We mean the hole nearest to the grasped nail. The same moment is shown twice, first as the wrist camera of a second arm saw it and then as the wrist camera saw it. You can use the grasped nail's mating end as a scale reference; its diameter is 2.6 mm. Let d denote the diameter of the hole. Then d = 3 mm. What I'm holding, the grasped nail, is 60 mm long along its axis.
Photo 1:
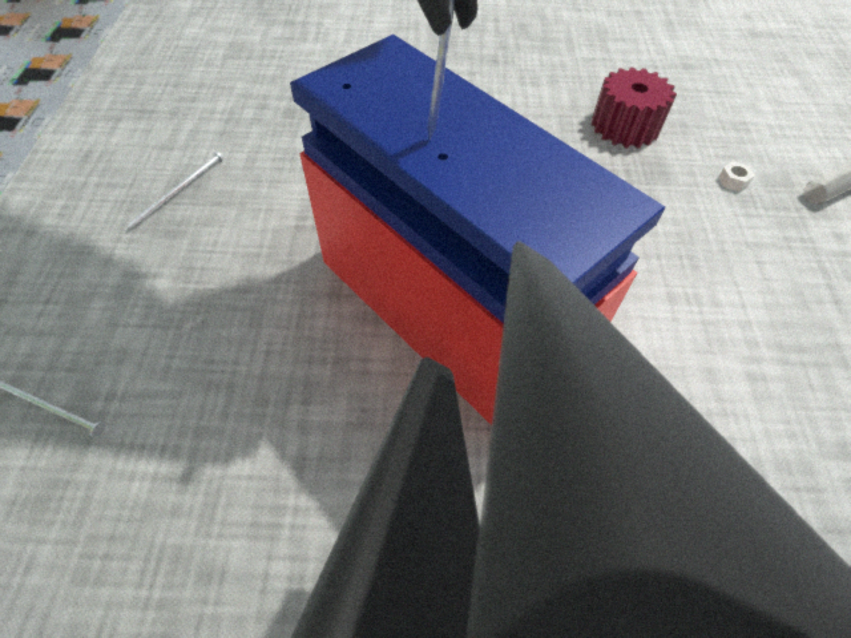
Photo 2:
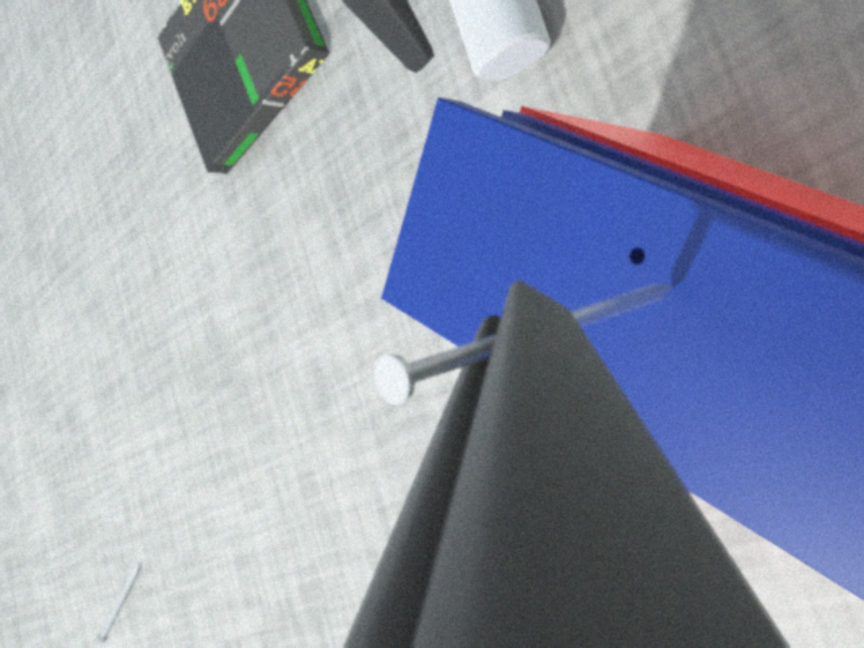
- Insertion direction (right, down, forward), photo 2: [0.68, -0.05, 0.73]
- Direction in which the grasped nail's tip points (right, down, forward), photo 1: [-0.13, 0.64, 0.76]
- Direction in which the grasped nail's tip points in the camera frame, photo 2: [0.71, -0.20, 0.68]
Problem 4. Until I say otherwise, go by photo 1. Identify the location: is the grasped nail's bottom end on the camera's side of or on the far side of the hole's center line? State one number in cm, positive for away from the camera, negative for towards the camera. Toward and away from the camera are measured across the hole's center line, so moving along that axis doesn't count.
0.71
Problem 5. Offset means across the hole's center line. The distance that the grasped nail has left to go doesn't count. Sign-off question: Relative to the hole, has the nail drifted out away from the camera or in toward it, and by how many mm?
Out away from the camera, 7.1 mm
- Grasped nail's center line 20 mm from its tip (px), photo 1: (440, 70)
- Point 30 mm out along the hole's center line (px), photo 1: (447, 54)
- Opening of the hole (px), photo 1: (442, 156)
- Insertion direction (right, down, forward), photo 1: [-0.01, 0.55, 0.83]
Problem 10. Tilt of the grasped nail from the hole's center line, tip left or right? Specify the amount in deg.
6° left
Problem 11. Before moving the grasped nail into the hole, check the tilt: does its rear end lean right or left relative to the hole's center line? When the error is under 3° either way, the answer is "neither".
Right
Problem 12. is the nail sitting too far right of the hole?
no
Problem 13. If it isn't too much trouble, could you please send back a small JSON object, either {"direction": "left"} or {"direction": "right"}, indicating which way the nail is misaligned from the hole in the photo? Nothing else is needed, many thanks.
{"direction": "left"}
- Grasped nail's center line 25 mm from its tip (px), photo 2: (577, 318)
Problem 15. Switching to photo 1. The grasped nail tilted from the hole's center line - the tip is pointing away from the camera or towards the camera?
Towards
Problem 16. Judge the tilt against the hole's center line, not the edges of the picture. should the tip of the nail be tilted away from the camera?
yes
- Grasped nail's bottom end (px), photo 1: (429, 139)
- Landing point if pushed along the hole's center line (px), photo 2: (672, 287)
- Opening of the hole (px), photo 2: (637, 256)
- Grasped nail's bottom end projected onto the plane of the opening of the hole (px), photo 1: (429, 140)
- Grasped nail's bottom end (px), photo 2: (671, 287)
